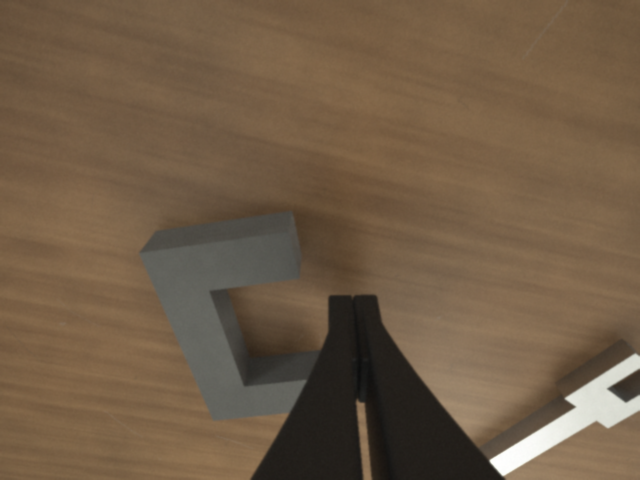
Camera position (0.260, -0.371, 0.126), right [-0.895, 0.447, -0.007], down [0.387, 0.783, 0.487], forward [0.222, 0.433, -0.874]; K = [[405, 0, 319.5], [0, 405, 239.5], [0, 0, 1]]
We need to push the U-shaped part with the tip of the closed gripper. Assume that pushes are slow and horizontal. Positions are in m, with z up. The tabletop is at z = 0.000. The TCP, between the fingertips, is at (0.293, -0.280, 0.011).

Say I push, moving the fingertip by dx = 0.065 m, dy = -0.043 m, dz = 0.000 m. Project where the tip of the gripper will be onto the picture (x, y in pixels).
(134, 292)

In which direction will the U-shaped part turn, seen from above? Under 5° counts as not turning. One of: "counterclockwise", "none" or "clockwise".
counterclockwise
